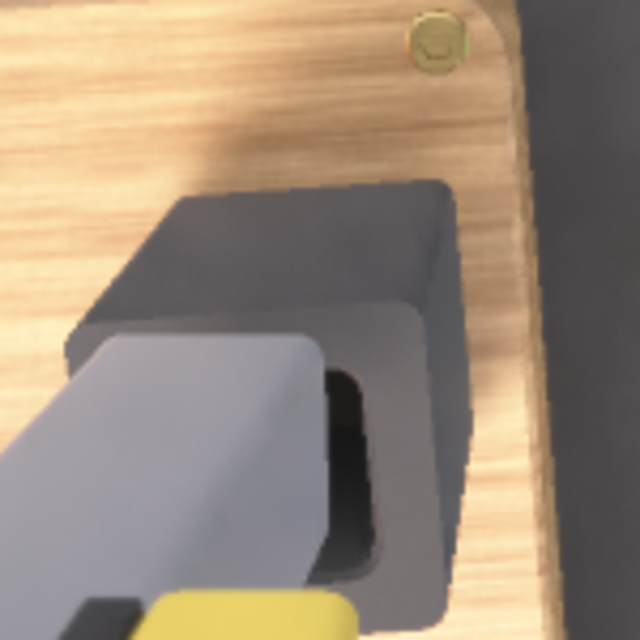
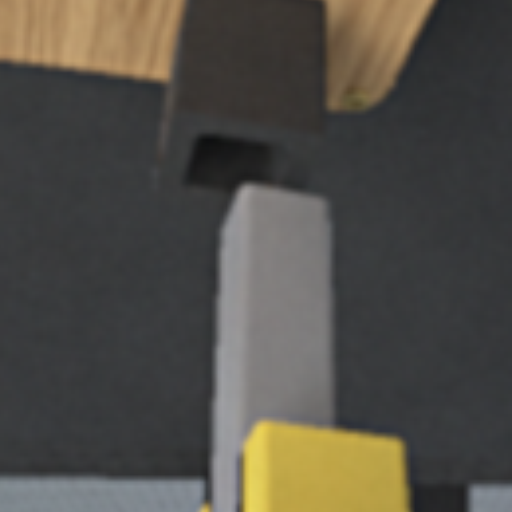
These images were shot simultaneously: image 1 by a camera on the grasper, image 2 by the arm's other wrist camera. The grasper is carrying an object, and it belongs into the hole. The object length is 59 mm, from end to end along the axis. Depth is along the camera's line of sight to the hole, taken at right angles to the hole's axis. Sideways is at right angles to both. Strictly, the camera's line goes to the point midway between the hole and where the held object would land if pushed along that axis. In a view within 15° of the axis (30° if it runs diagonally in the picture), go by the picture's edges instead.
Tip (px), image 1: [215, 440]
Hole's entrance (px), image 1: [259, 480]
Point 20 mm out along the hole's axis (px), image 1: [197, 632]
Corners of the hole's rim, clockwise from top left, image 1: [138, 386], [358, 369], [377, 571], [162, 589]
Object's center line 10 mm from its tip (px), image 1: [169, 509]
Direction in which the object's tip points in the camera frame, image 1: [0.00, -0.16, 0.99]
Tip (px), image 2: [274, 217]
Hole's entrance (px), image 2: [235, 169]
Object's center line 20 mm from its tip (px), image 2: [273, 329]
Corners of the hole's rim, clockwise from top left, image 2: [197, 133], [291, 149], [270, 202], [183, 188]
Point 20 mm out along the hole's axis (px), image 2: [227, 278]
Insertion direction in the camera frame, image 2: [0.04, -0.94, 0.34]
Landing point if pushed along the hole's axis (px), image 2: [276, 173]
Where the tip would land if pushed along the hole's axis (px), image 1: [240, 388]
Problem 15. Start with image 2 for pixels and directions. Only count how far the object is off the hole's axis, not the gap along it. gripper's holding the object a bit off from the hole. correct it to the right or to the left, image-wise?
to the left
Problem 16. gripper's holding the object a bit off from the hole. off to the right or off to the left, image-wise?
to the right
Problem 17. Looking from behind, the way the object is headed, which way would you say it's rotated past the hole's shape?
Clockwise.
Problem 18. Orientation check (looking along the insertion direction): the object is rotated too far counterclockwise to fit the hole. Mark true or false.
False
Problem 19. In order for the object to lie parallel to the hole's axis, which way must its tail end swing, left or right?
Left
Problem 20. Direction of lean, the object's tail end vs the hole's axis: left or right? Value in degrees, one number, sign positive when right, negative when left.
+2
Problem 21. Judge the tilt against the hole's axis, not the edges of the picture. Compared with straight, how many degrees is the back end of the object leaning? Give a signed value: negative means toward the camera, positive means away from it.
-3°
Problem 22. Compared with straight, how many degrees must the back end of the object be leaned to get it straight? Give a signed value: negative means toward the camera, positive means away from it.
+3°
